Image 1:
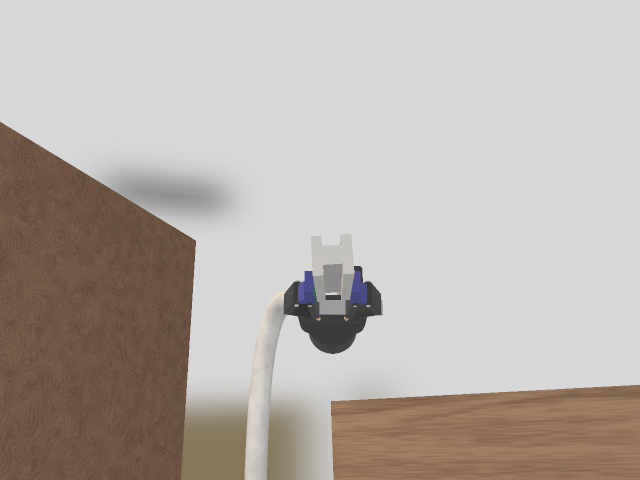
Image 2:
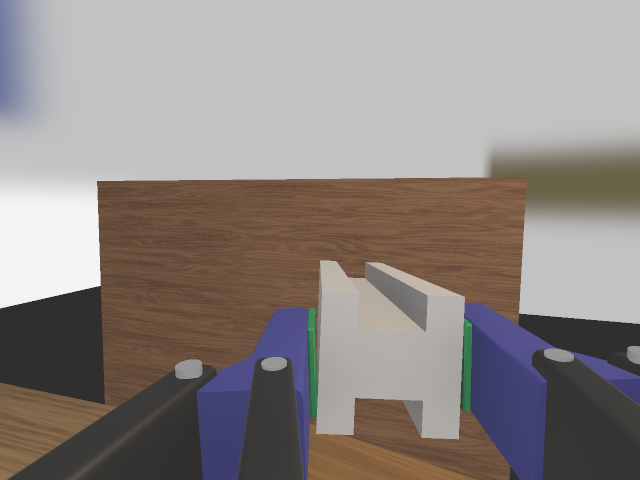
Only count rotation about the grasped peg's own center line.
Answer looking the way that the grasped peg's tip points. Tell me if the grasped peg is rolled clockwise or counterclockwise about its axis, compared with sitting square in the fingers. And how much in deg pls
Clockwise, 4.0°

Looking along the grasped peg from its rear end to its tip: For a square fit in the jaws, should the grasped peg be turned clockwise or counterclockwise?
Counterclockwise

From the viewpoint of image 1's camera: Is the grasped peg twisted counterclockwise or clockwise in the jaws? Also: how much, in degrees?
Counterclockwise, 4.0°

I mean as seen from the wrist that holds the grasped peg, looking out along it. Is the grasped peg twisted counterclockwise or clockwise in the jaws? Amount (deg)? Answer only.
Clockwise, 4.0°
